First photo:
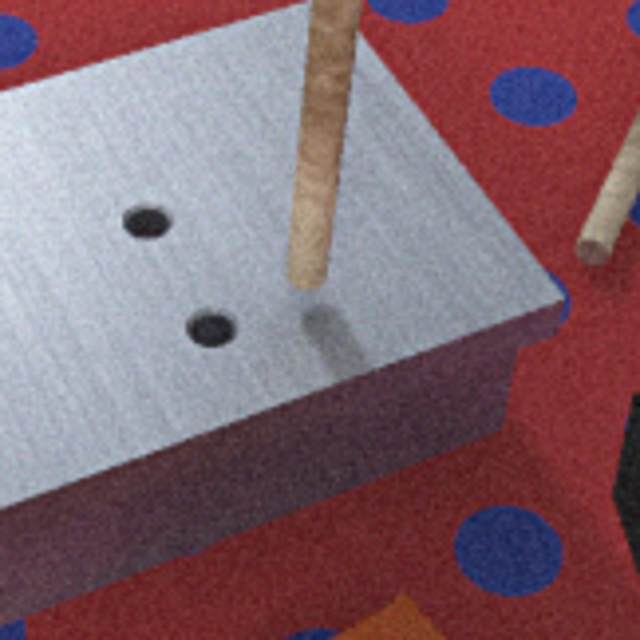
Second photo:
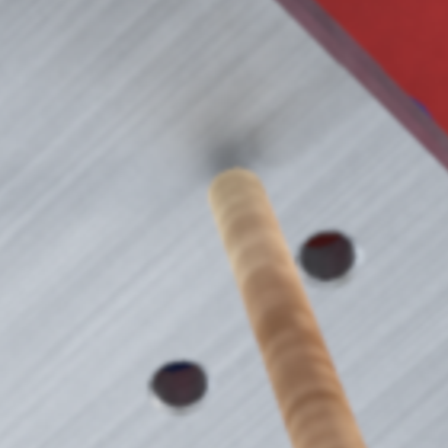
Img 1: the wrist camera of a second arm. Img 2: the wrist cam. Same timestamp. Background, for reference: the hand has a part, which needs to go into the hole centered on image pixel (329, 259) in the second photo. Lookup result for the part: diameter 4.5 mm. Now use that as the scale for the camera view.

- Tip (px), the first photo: (306, 274)
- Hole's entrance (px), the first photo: (212, 327)
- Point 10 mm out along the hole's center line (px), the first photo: (211, 262)
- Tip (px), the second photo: (236, 194)
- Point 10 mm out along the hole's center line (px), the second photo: (349, 322)
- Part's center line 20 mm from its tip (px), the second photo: (280, 315)
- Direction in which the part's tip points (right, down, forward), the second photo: [-0.31, -0.57, 0.76]
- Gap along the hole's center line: 0.3 cm
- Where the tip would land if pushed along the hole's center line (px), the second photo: (232, 177)
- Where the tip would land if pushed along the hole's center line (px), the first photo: (305, 292)

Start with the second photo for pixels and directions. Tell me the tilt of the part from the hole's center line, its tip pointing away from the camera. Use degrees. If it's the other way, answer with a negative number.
2

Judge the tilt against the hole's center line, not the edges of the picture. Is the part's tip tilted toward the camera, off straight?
No.

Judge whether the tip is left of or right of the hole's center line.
Left

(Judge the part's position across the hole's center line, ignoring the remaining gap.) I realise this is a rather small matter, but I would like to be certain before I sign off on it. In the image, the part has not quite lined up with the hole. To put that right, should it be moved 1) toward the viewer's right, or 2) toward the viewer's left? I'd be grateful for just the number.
1

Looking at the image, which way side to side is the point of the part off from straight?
Left

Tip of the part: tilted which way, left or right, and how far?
2° to the left

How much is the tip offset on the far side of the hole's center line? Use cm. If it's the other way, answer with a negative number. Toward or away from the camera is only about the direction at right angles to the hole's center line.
-1.0

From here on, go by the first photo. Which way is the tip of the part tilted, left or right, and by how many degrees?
Left, 2 degrees

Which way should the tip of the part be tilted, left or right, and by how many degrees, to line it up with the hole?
Right, 2 degrees
